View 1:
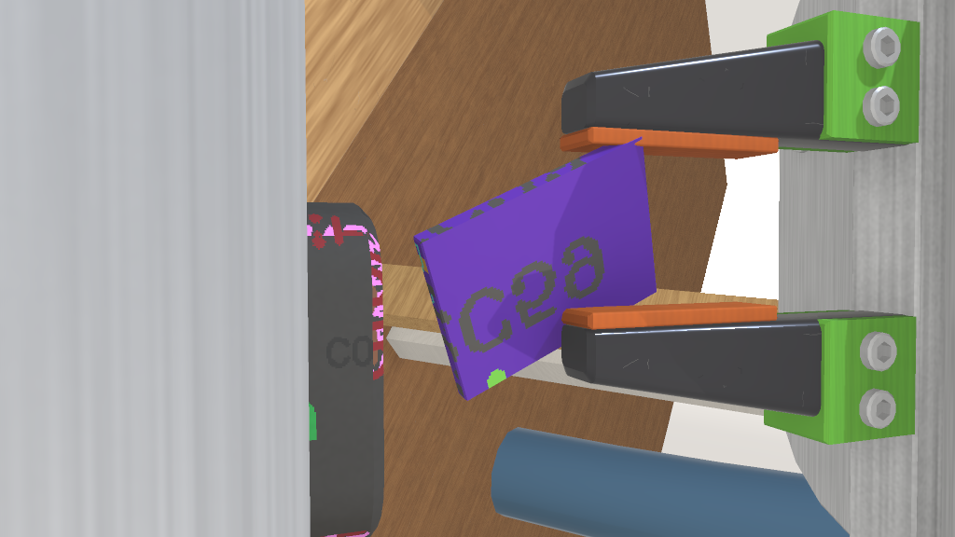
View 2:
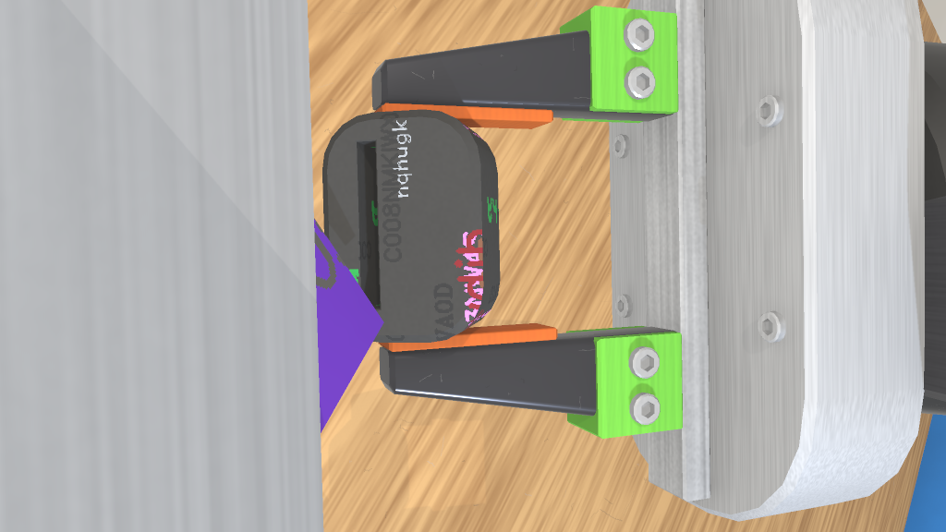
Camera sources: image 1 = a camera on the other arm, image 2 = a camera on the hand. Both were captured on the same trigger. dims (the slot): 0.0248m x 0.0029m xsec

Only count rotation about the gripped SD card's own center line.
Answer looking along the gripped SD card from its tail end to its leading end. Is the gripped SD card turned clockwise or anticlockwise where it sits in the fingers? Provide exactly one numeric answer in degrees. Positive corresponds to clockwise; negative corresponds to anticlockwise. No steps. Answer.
-23
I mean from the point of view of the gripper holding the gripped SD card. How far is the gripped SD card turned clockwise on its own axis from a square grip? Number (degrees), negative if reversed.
-23
